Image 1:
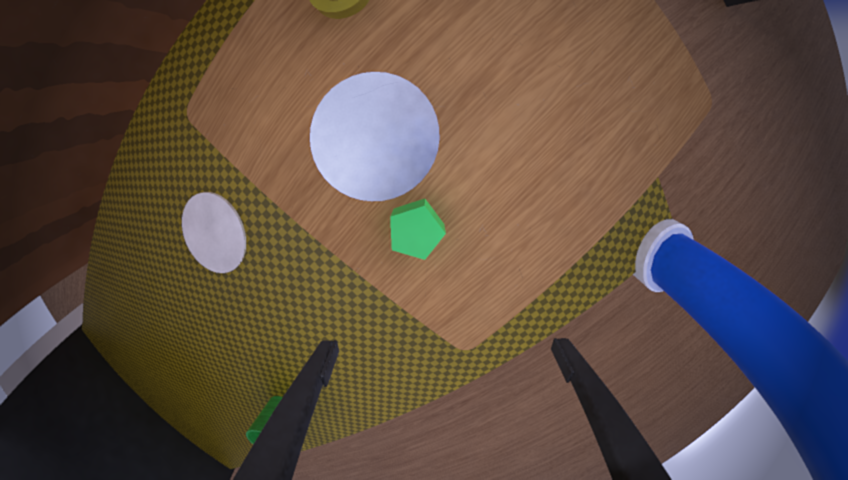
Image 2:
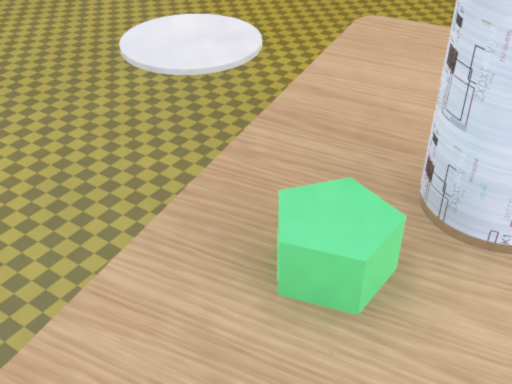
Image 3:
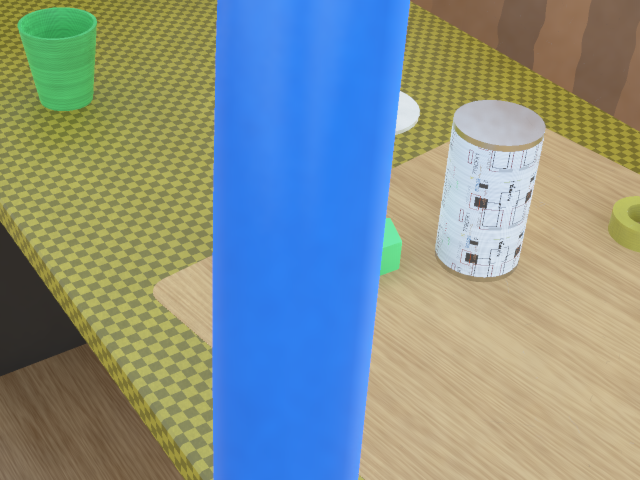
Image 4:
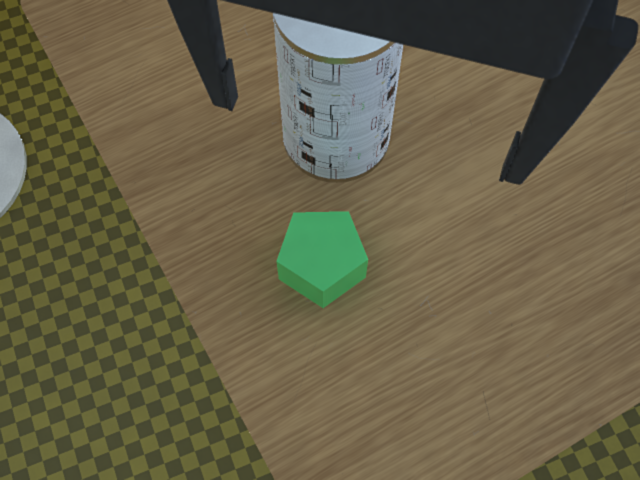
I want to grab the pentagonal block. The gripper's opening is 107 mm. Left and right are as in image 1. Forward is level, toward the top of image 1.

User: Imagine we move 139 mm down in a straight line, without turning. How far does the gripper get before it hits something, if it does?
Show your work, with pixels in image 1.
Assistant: Path of the gripper's tip: (447, 348) to (438, 241)
Height above the table: 162 mm to 23 mm
Nothing is in the way.
Answer: All the way
